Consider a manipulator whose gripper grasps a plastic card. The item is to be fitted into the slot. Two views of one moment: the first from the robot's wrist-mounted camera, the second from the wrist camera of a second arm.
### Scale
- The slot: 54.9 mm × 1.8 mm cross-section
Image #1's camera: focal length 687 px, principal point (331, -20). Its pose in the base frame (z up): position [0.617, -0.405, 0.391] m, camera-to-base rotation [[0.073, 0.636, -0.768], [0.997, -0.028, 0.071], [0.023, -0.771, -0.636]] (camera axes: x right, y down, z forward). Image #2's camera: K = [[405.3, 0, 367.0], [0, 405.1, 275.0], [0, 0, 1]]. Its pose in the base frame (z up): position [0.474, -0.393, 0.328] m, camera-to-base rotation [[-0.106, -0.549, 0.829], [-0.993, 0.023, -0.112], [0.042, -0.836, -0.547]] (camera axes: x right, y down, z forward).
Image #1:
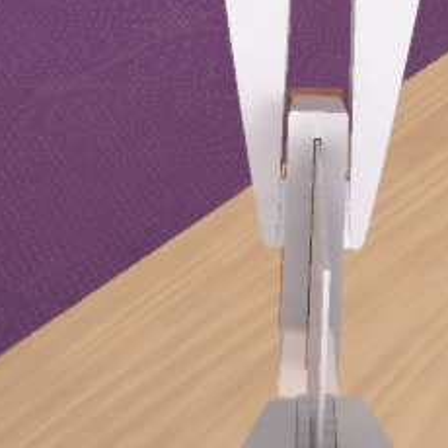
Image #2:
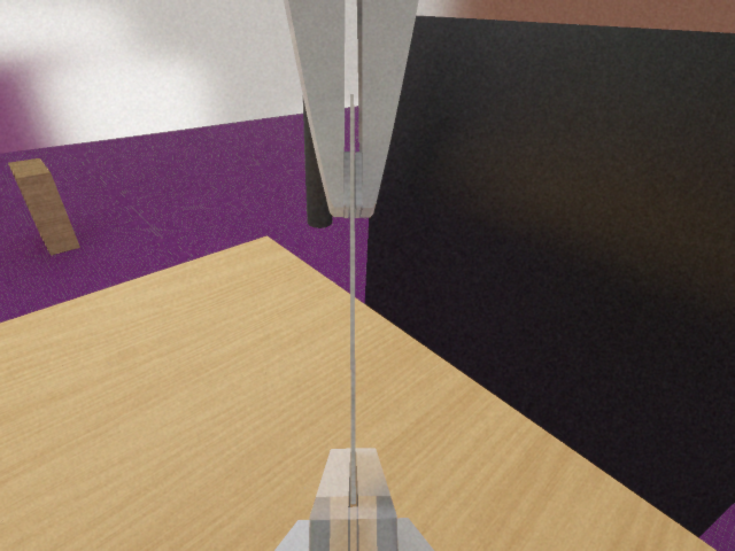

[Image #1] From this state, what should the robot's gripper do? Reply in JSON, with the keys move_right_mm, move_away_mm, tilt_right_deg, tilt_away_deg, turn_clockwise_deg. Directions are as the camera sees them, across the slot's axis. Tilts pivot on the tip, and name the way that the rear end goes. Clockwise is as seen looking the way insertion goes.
{"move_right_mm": 0.0, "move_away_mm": 0.0, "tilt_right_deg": 0, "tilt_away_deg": 0, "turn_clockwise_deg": 0}
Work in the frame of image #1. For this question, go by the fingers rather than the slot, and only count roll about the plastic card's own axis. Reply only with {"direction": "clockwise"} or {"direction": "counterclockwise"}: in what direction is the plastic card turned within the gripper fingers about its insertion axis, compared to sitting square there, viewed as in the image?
{"direction": "clockwise"}
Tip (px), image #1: (313, 253)
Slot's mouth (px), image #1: (313, 253)
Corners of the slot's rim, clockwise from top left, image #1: (313, 140), (321, 140), (312, 367), (305, 367)
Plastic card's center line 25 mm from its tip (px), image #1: (314, 295)
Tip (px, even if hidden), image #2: (353, 471)
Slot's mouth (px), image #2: (353, 472)
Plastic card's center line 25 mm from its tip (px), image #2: (352, 366)
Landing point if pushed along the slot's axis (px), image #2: (353, 472)
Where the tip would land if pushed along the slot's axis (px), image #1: (313, 253)
